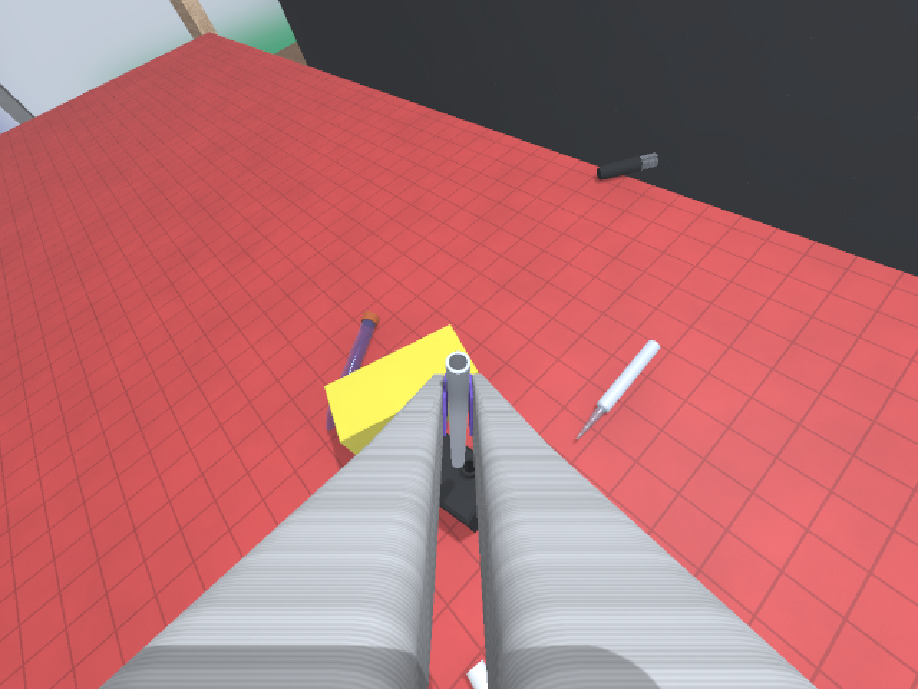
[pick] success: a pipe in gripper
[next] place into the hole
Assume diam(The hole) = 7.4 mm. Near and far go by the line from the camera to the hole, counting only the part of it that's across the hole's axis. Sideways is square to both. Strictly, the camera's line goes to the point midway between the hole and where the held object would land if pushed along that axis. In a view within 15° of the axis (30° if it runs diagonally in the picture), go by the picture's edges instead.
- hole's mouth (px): (469,466)
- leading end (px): (458,461)
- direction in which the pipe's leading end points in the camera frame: [0.00, 0.49, 0.87]
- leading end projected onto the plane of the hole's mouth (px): (465,473)
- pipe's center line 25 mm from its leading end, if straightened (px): (447,444)
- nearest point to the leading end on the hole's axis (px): (463,454)
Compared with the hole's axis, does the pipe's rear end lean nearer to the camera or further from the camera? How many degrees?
nearer, 10 deg
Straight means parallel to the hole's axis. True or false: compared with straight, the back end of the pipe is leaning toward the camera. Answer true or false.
true
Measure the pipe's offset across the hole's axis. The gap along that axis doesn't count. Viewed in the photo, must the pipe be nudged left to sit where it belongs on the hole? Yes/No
No
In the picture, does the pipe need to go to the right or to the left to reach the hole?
It needs to go to the right.
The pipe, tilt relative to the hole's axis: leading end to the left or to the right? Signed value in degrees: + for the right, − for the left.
-7
